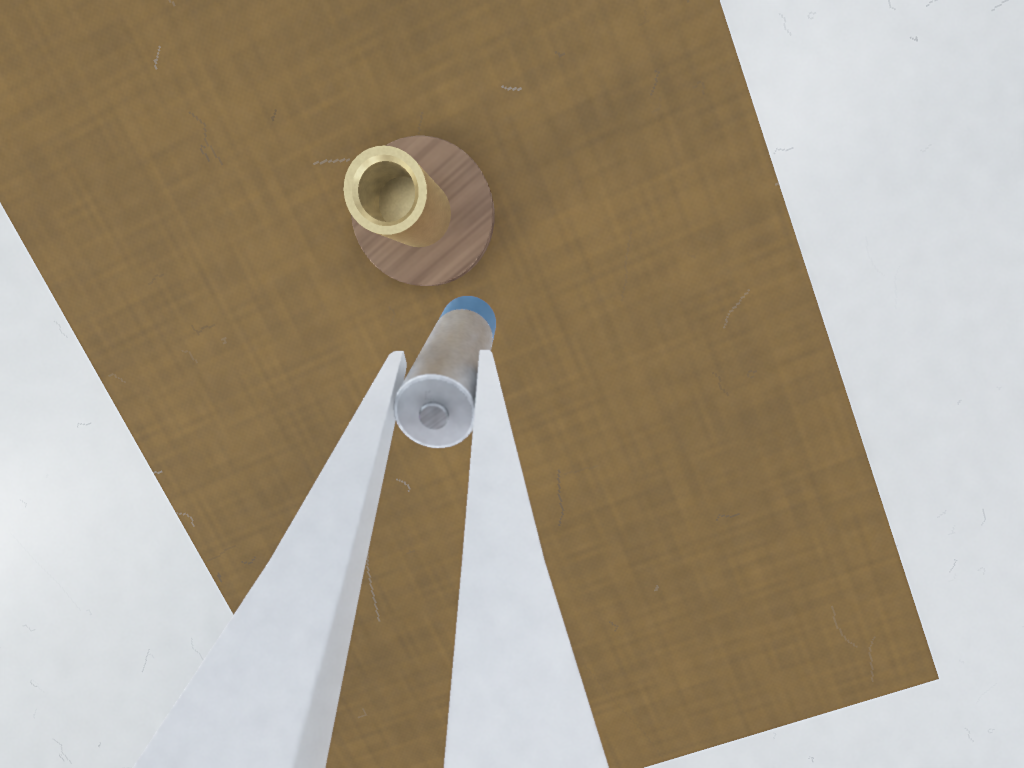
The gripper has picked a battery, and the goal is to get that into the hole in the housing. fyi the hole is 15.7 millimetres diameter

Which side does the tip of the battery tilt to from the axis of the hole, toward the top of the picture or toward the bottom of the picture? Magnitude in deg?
14.8° up

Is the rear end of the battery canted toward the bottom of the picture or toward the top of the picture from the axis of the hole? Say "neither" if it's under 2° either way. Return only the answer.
down

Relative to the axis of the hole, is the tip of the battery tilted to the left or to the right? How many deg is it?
0.7° left

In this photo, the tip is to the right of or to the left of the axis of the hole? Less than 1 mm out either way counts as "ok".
right

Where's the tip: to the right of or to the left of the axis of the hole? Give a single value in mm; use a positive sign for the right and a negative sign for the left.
23.4

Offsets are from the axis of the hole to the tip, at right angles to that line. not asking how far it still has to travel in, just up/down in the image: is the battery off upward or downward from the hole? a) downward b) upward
a

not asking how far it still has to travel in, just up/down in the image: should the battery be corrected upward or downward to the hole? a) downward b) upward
b
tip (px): (469, 322)
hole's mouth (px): (385, 190)
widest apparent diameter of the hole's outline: 62 px
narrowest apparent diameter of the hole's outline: 57 px
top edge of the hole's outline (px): (383, 159)
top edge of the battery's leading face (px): (467, 295)
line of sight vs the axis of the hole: 19.8°
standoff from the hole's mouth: 8.7 mm
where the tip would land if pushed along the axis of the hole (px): (473, 320)
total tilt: 14.8°
